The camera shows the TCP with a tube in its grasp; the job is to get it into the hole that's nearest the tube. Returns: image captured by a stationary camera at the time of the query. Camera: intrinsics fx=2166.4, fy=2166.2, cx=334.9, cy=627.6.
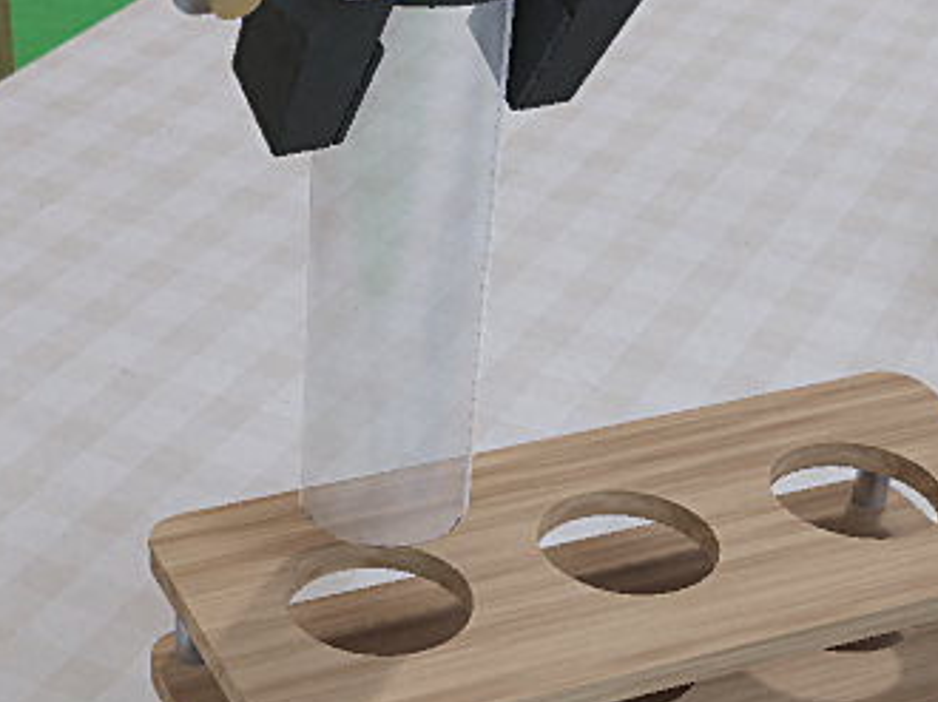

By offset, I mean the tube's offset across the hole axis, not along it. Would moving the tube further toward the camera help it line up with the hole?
Yes
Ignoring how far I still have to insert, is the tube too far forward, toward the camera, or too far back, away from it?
It's too far back.
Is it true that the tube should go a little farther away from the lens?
No
